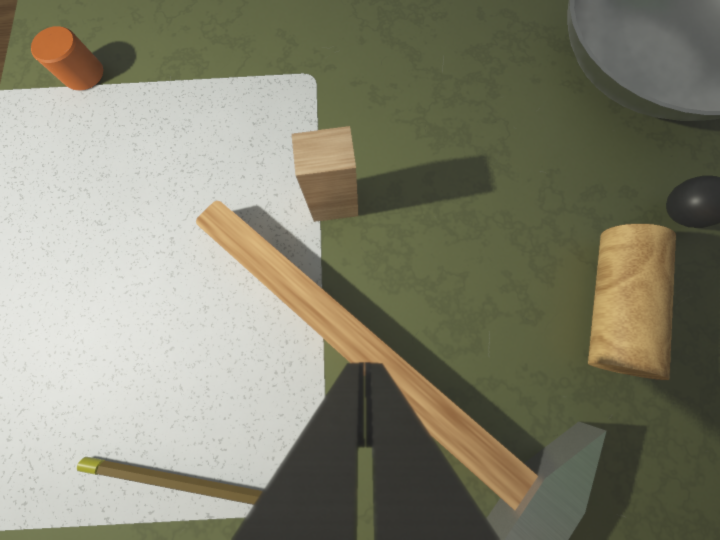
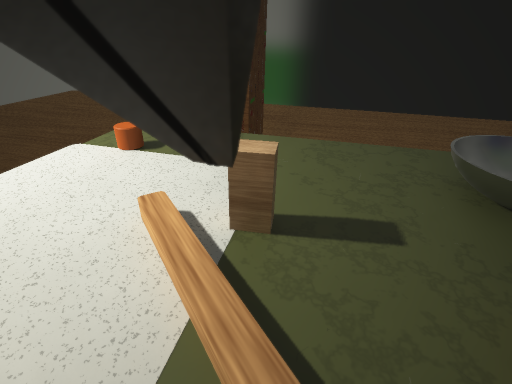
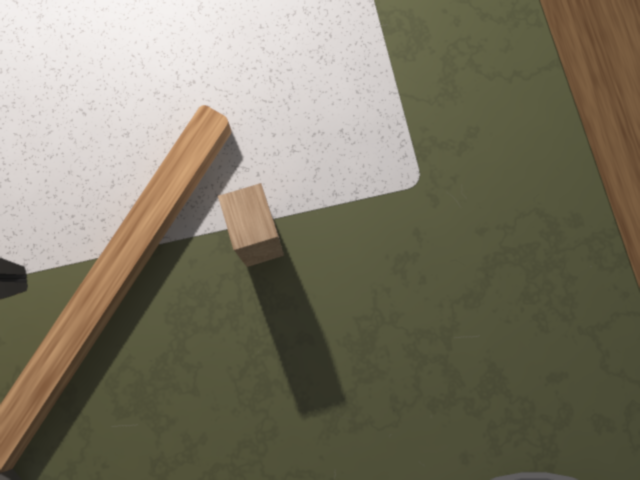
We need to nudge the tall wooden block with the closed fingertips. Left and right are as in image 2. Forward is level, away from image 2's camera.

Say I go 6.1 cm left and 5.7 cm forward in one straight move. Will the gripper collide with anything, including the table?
No.
